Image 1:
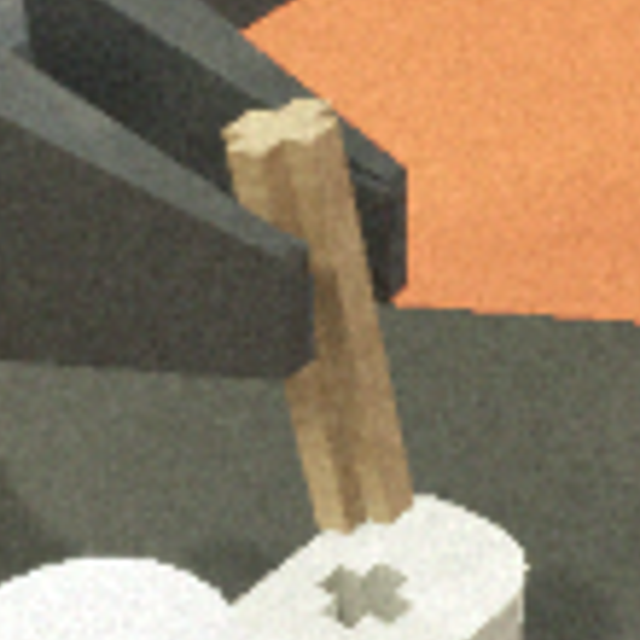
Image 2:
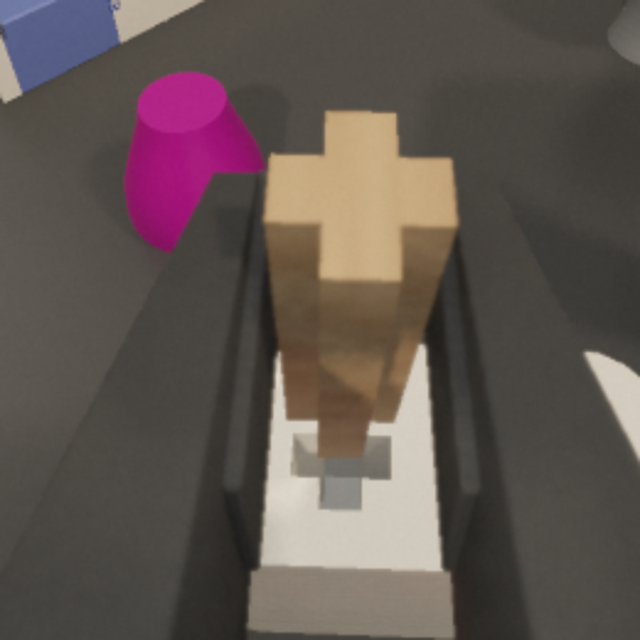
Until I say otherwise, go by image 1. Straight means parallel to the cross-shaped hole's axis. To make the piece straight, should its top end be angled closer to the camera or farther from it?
It should be angled closer to the camera.
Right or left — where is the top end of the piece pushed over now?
It is pushed over to the left.
